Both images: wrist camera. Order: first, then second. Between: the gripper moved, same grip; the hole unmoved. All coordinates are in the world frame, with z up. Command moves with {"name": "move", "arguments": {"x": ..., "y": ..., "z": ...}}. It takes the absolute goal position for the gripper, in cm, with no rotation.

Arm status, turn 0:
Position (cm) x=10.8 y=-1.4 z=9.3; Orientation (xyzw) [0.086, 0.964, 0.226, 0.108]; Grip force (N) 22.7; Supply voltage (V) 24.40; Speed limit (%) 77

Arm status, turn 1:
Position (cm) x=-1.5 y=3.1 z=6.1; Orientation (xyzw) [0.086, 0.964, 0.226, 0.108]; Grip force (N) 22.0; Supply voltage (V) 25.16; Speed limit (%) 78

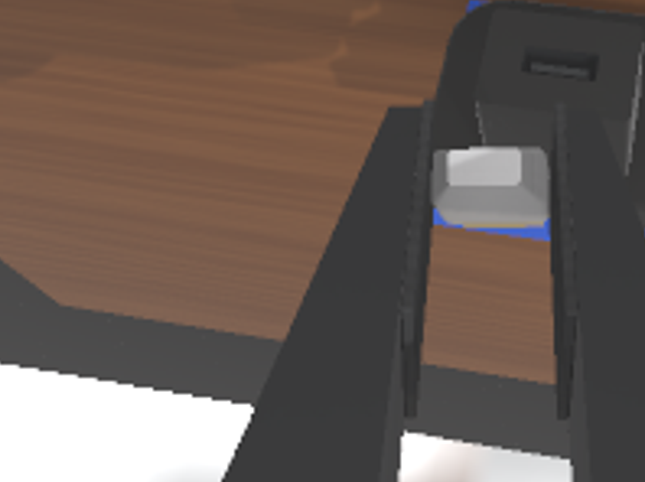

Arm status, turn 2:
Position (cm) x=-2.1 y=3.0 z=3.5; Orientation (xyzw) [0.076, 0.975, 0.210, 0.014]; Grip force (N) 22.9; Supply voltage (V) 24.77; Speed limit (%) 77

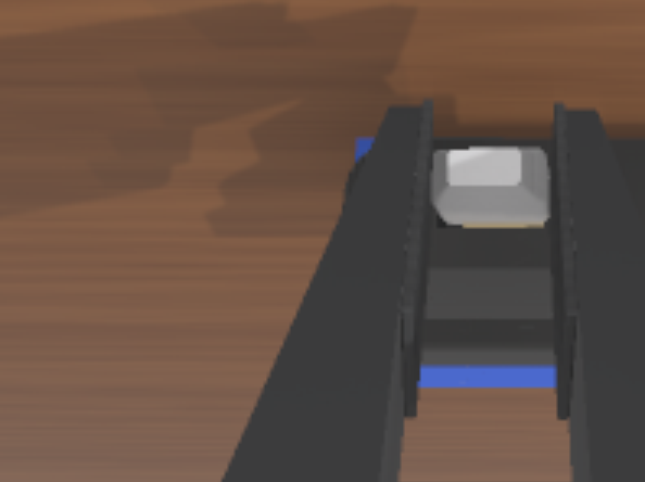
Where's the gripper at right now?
x=-2.1 y=3.0 z=3.5

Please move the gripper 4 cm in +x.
{"name": "move", "arguments": {"x": 1.9, "y": 3.0, "z": 3.5}}

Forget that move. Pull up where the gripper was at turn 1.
x=-1.5 y=3.1 z=6.1
